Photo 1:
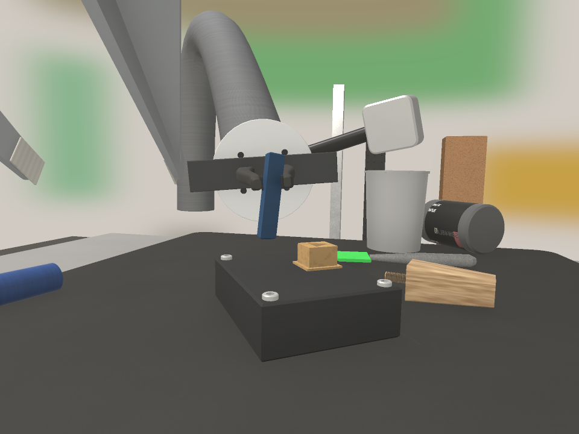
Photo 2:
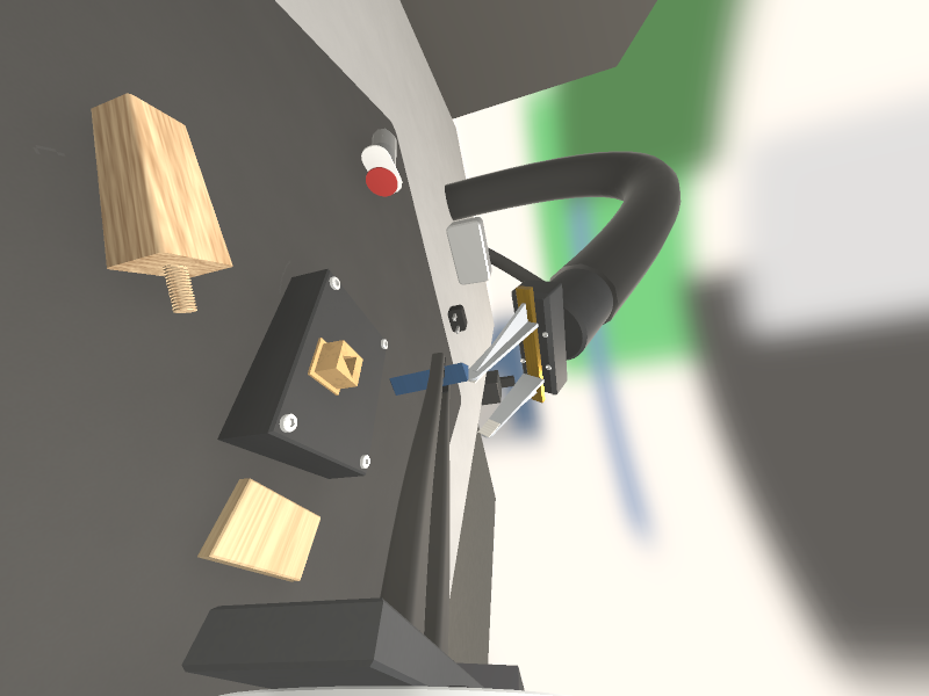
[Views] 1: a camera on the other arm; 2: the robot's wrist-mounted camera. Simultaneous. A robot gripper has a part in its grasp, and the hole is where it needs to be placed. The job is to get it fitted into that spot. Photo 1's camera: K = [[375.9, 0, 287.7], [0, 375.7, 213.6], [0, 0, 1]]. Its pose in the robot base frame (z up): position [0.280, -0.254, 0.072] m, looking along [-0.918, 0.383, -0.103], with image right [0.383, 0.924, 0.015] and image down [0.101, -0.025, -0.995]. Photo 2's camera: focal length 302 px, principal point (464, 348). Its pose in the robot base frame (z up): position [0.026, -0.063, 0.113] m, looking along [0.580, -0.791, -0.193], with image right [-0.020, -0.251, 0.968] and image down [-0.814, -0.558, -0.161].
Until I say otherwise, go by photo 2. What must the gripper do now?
Tilt the part's back end 3° toward the bottom of the picture and 5° to the far side, pivoting on its tip. Roll it 8° counterclockwise, as seen from its back end. Shift the part 13.8 mm toward the top of the picture and 29.2 mm to the near side. Then push it straight in.

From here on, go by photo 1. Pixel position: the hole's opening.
(317, 244)

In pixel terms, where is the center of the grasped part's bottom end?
(264, 238)

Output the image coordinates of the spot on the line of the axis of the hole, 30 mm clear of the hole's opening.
(318, 189)

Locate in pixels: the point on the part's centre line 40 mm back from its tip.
(273, 157)

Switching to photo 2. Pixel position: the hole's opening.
(350, 363)

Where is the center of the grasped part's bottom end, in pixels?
(394, 384)

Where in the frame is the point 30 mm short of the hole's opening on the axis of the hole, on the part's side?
(412, 353)

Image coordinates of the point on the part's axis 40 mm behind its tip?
(462, 370)

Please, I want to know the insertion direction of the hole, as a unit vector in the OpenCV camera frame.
[-0.97, 0.16, 0.19]

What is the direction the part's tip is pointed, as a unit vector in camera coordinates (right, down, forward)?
[-0.94, 0.22, 0.27]

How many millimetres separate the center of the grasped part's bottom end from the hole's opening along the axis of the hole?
5.7 mm

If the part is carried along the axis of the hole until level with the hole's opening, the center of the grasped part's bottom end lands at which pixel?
(384, 386)

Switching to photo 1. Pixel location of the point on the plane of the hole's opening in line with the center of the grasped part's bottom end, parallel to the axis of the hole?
(264, 249)

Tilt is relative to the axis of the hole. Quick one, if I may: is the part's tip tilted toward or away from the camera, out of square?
Toward

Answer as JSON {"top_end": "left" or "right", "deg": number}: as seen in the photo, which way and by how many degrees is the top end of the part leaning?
{"top_end": "right", "deg": 5}

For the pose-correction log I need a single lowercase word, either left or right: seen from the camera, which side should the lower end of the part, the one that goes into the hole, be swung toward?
right
